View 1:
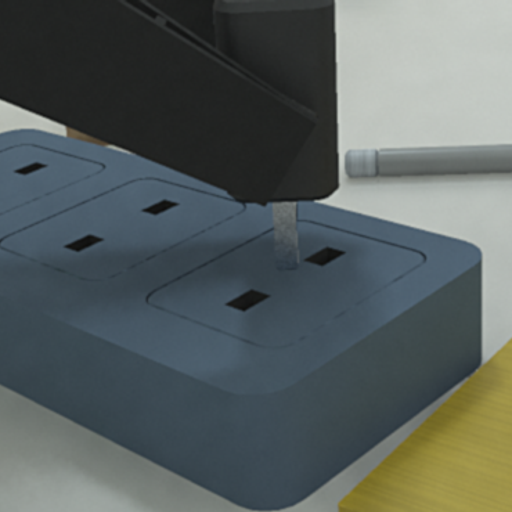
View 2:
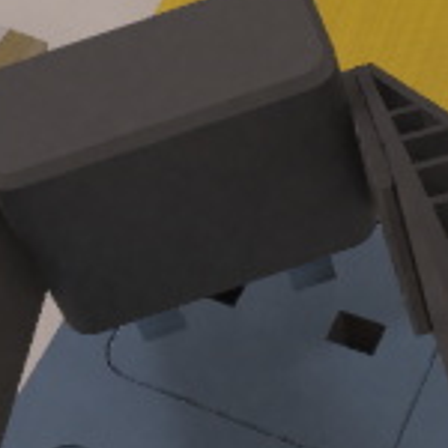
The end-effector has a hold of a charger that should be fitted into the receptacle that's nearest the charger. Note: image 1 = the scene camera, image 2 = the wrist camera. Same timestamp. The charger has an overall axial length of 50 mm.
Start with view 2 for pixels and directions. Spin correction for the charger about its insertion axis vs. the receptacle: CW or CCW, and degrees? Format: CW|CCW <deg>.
CW 41

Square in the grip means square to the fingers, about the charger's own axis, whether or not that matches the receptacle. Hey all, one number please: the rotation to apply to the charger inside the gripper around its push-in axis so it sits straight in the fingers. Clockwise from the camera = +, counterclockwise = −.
5°

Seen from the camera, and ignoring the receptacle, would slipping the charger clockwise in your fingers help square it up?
Yes

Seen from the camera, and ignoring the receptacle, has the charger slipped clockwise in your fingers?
No

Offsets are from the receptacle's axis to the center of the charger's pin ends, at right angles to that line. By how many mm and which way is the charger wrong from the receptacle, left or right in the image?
6 mm left

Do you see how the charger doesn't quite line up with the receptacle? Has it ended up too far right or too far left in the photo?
It's ended up too far left.

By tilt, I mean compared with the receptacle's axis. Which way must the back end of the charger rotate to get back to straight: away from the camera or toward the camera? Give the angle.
Toward the camera, 2°
